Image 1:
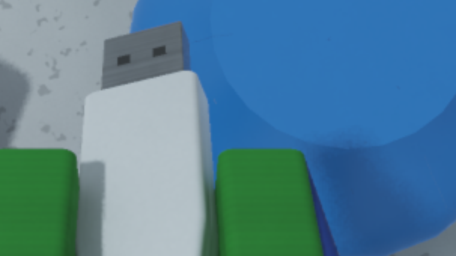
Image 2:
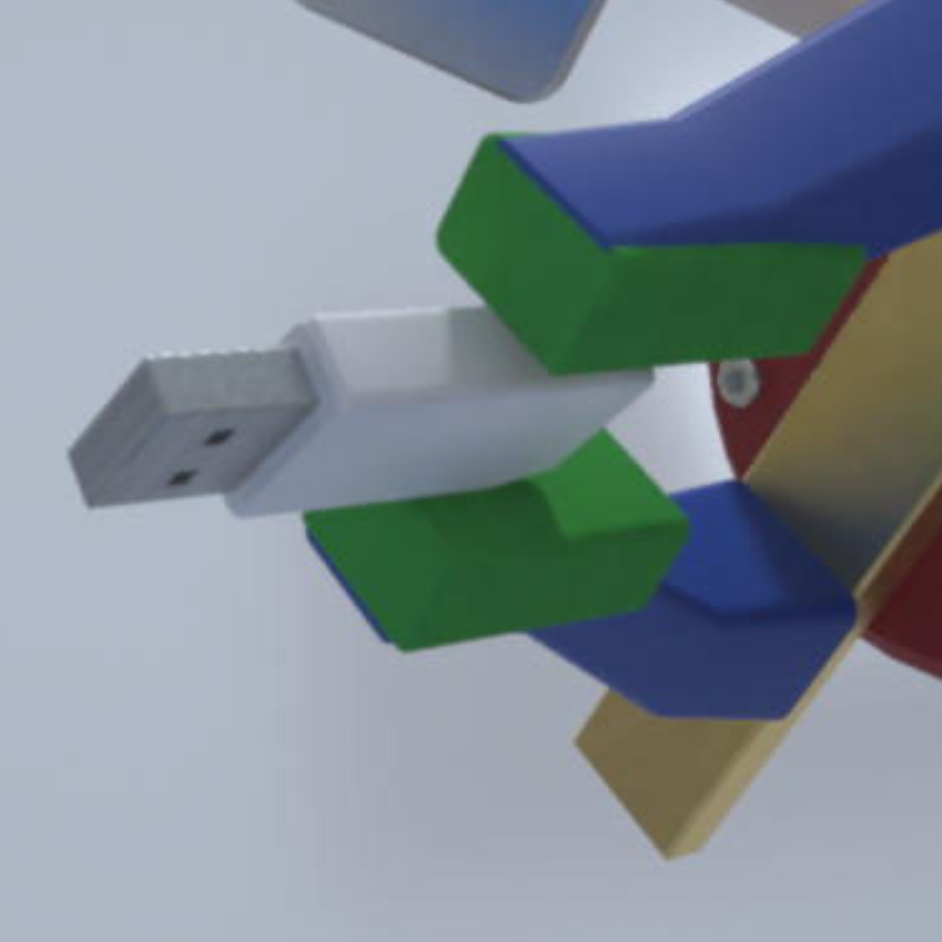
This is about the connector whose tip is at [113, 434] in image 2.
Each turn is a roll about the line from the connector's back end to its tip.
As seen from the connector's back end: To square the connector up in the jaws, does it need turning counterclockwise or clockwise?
clockwise

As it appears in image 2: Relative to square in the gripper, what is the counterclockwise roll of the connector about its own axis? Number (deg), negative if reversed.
-18.4

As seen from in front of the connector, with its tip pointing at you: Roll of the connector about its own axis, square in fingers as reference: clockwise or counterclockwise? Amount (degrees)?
18.4° clockwise
